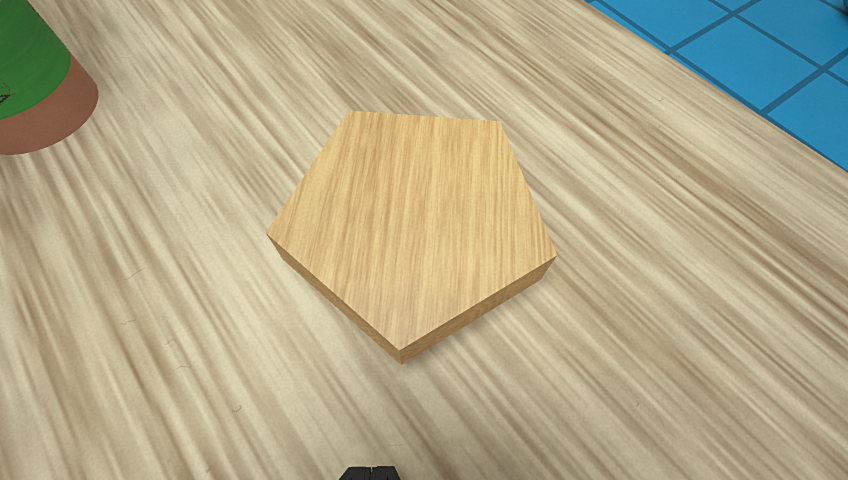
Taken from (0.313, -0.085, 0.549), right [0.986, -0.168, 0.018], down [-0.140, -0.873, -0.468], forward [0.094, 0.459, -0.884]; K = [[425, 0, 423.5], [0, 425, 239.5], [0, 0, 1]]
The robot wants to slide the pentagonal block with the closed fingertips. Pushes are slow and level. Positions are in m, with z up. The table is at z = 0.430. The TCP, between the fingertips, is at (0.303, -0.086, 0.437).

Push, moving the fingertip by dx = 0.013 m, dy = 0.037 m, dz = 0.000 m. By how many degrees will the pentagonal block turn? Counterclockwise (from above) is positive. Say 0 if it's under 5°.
0

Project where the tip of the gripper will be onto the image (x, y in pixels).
(405, 314)
